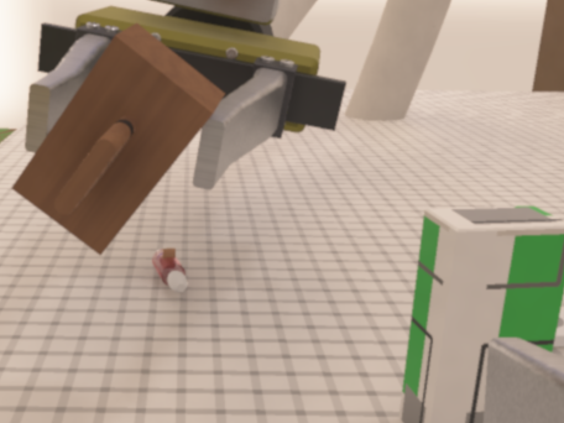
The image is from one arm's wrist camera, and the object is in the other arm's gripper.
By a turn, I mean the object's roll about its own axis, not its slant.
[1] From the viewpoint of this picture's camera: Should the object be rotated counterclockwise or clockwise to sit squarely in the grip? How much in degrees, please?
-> counterclockwise, 28°
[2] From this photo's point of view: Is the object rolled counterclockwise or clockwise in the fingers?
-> clockwise
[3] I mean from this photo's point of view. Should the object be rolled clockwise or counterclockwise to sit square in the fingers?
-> counterclockwise
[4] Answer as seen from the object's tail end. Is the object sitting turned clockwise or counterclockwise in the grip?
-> counterclockwise
